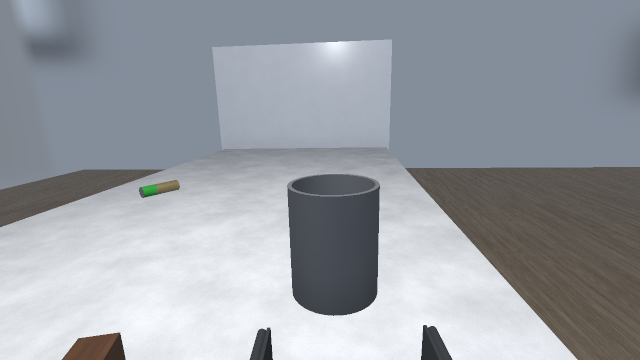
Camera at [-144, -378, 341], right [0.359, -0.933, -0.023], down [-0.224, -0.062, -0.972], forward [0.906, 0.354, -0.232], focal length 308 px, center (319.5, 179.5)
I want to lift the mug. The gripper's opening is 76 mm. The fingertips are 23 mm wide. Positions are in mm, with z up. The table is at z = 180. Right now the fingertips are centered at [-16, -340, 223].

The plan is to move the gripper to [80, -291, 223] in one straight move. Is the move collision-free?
No

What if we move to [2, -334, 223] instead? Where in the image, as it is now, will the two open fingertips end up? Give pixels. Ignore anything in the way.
[277, 321] and [411, 319]

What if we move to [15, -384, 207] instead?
[368, 350] and [504, 348]

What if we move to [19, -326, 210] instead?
[280, 318] and [399, 316]

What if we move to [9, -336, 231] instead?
[285, 301] and [416, 299]

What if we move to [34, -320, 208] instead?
[283, 305] and [393, 303]

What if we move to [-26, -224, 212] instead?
[101, 325] and [222, 323]
